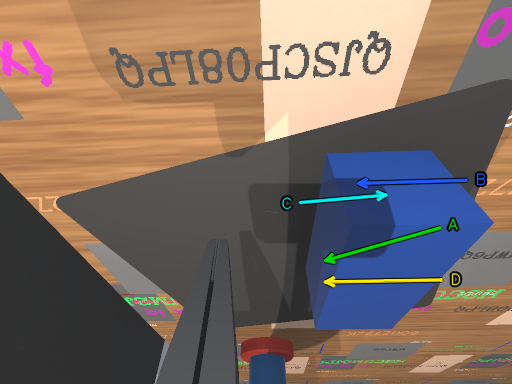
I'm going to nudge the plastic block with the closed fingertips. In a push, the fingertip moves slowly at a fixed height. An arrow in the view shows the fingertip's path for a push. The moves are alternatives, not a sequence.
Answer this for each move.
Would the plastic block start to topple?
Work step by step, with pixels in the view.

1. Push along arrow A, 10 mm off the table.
Center of mass: (363, 253)
Path: (440, 227) to (325, 260)
The push is 10 mm up, and the edge of the base is 33 mm past the center of mass.
Tipping takes table friction over about 3.3, and most tables have less.
Answer: No

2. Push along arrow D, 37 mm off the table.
Center of mass: (363, 253)
Path: (441, 279) to (325, 281)
The push is 37 mm up, and the edge of the base is 36 mm past the center of mass.
Tipping takes table friction over about 1.0, and most tables have less.
Answer: No
